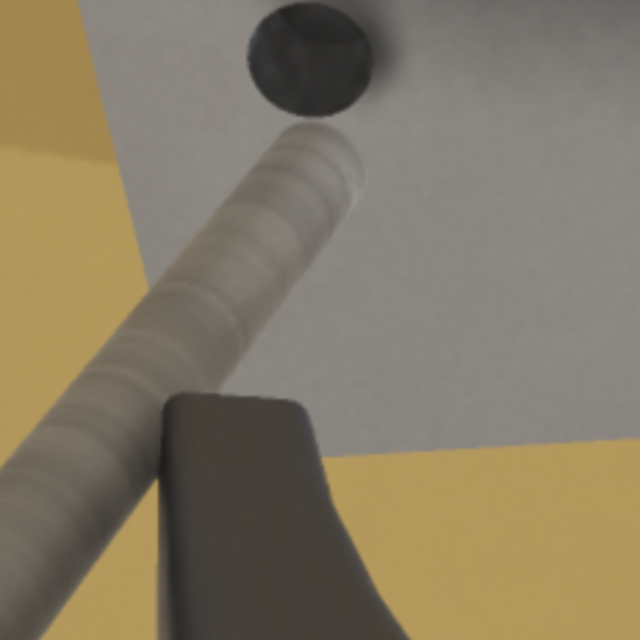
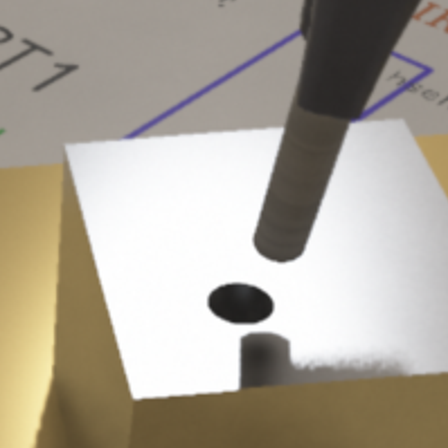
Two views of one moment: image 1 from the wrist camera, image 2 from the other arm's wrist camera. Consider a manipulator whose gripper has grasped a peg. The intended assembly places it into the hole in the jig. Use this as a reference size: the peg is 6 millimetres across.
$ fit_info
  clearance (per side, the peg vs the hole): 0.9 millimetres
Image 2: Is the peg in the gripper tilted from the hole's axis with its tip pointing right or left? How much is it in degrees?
left, 4°

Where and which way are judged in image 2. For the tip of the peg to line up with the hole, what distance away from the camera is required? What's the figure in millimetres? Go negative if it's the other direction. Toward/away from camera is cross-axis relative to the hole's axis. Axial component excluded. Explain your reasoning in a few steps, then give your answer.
Image 2: tip at (279, 242), hole at (240, 303)
Image 1: tip at (319, 166), hole at (309, 60)
Let g be the gap along the axis, d the offset away from image 2's camera, and s the offset to the right in image 2
s ≈ 2.9 mm
In image 2 it looks 7.1 mm out along the axis: 0.77 g + 0.64 d - 0.01 s = 7.1
In image 1 it looks 2.4 mm across the axis (right is positive): 1.0 d + 0.1 s = 2.4
Solving: g = 7.5 mm, d = 2.1 mm
Answer: -2.1

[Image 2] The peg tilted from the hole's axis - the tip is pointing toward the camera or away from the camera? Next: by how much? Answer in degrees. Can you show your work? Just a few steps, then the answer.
If it were straight, the peg would be seen about 53° from end-on
It's seen about 40° from end-on
Its rear end leans 53 - 40 = 13° toward the camera, so its tip points away from the camera
Answer: away, 13°

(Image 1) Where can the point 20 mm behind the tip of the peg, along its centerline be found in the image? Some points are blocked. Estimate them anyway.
(174, 353)

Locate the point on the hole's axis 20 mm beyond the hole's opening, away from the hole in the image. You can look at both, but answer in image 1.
(259, 221)

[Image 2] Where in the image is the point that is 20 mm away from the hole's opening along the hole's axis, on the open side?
(266, 154)

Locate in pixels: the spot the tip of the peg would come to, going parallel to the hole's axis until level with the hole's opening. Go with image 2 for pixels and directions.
(268, 295)

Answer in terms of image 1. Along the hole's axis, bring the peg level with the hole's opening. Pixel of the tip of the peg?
(335, 109)

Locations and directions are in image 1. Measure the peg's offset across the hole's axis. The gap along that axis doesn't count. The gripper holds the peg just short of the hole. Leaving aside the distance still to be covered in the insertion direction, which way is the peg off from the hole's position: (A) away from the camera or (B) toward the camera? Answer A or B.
A

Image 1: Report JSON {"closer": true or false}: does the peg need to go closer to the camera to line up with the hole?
{"closer": true}
